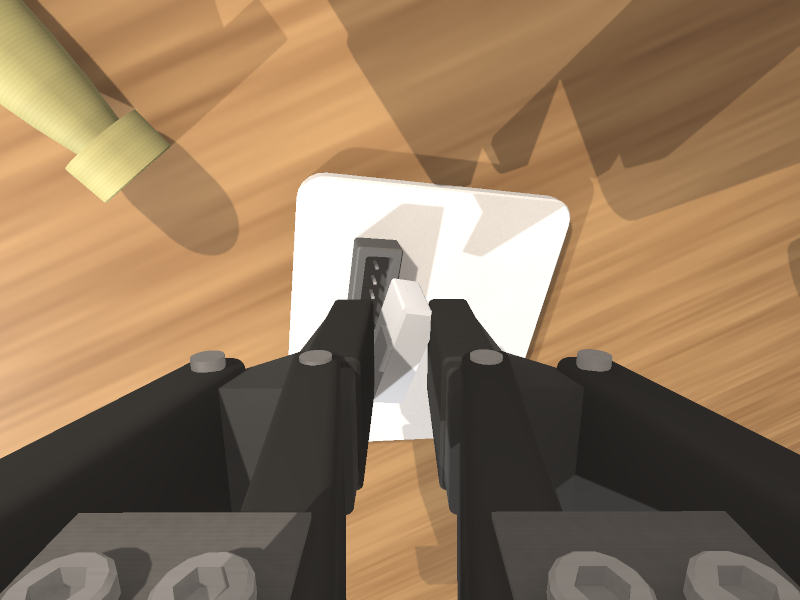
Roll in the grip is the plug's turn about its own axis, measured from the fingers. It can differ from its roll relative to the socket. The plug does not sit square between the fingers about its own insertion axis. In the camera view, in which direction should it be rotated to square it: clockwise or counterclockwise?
Counterclockwise

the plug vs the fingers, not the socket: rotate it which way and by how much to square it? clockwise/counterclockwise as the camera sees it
counterclockwise, 18°

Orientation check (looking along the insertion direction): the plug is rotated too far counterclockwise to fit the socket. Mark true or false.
False

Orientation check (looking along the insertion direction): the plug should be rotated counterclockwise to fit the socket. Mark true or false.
True

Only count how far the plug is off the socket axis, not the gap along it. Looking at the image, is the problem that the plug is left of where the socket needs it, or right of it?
It's right of it.

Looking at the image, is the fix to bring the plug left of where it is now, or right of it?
The fix is to bring it left.

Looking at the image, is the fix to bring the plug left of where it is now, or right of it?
The fix is to bring it left.

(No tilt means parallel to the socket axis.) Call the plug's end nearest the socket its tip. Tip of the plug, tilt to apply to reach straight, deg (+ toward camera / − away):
-7°

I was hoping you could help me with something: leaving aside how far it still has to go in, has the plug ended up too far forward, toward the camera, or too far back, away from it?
back

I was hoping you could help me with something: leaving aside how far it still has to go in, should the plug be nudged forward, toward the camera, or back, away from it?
forward
